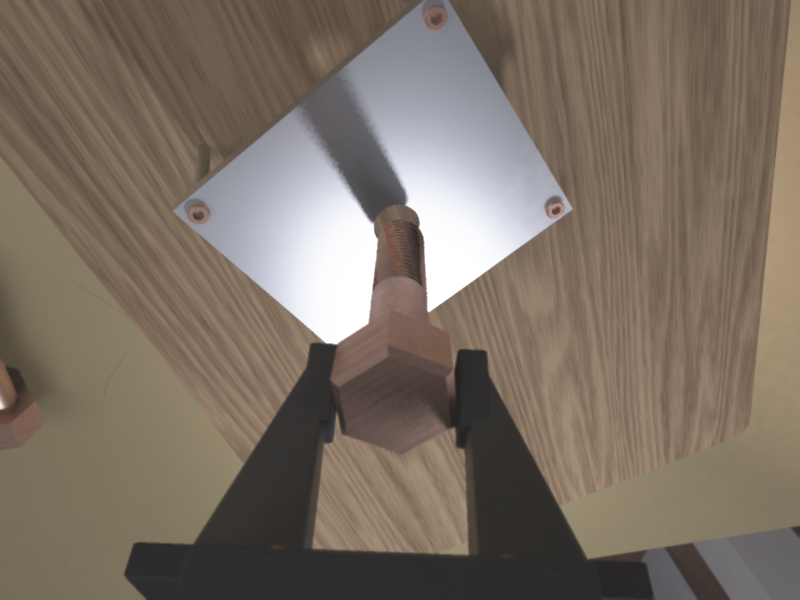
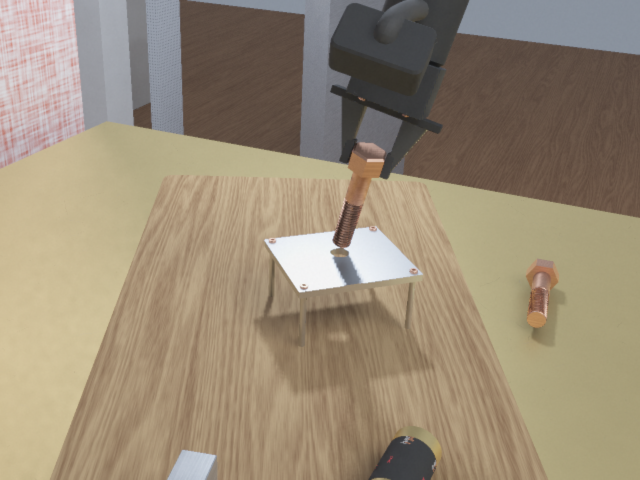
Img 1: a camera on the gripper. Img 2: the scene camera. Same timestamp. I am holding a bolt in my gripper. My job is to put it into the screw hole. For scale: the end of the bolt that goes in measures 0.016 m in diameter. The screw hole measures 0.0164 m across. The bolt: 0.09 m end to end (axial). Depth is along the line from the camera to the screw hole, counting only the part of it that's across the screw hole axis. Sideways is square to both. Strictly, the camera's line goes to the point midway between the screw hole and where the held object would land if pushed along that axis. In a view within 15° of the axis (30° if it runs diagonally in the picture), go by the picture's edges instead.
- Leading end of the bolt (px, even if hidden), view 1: (401, 240)
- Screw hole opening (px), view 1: (396, 226)
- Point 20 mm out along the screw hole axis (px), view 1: (410, 256)
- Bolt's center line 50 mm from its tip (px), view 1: (398, 313)
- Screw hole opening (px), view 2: (339, 252)
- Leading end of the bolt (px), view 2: (341, 242)
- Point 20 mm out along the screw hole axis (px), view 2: (341, 230)
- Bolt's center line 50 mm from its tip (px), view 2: (356, 193)
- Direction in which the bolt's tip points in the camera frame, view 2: [-0.23, 0.77, 0.60]
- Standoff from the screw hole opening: 8.8 mm
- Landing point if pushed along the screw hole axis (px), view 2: (340, 252)
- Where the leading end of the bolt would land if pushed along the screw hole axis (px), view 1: (395, 228)
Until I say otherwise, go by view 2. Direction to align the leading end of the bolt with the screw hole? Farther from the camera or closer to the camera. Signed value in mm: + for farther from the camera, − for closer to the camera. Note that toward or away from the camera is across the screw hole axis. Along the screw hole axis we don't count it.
-0.6
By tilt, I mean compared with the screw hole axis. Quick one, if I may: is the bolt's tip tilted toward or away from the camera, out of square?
Away
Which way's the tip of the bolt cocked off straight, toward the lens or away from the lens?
Away
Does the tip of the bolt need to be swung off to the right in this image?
Yes.
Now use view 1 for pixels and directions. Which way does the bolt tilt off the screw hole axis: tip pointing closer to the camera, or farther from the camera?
Farther
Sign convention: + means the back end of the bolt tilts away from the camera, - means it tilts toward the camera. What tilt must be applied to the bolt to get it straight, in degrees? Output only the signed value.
+12
